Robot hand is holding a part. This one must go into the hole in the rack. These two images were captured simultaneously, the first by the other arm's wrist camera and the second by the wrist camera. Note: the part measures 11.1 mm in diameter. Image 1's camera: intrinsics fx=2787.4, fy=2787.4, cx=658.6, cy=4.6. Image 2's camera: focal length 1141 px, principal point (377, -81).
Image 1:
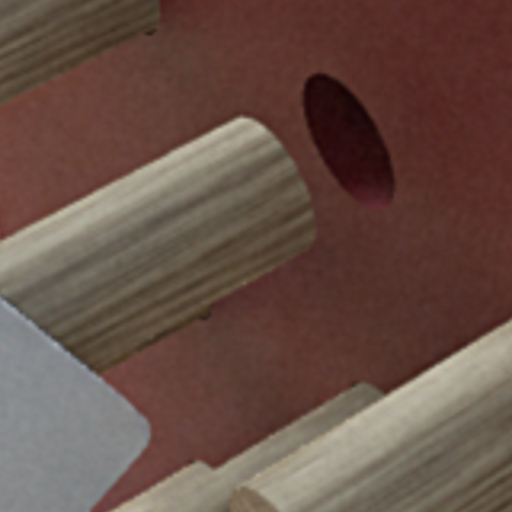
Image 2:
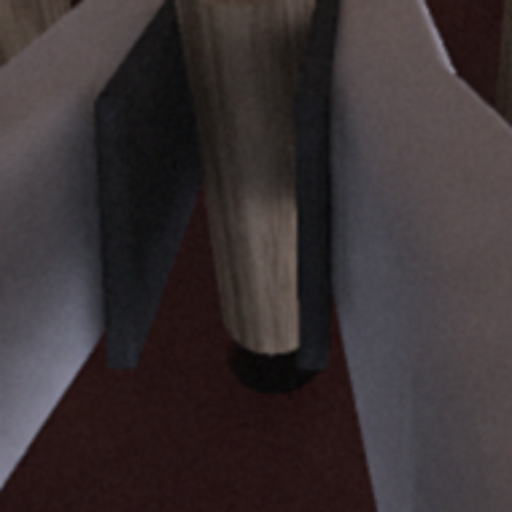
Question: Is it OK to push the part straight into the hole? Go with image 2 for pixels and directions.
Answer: Yes. It's lined up and straight, so push it straight in.
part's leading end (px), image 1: (271, 184)
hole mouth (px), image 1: (348, 141)
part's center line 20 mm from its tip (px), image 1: (41, 309)
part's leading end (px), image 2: (275, 305)
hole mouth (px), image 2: (277, 344)
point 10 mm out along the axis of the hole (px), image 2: (272, 291)
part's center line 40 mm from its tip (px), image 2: (247, 35)
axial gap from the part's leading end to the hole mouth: 7.1 mm
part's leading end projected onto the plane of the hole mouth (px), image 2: (278, 342)
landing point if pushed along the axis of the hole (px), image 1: (347, 143)
